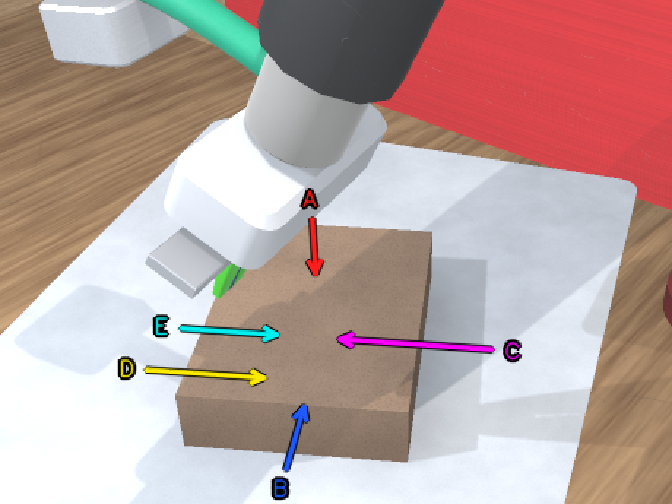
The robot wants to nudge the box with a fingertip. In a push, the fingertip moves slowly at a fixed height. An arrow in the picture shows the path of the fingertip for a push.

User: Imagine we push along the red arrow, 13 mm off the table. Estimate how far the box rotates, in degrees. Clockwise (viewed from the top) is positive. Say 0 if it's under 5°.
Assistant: 0
